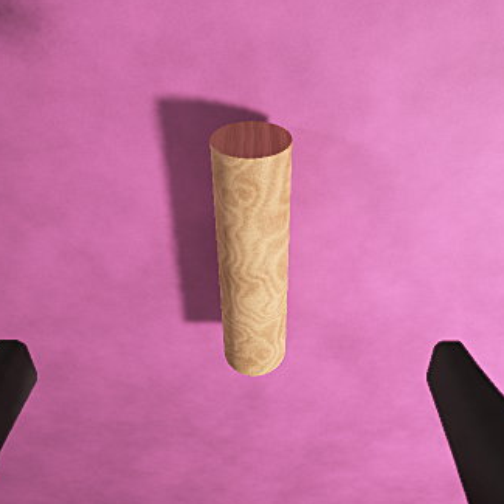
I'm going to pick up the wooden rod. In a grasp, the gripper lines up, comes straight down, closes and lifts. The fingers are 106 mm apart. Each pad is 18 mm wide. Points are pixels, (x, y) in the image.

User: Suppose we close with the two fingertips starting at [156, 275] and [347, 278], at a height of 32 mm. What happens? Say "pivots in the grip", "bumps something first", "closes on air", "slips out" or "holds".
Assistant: slips out
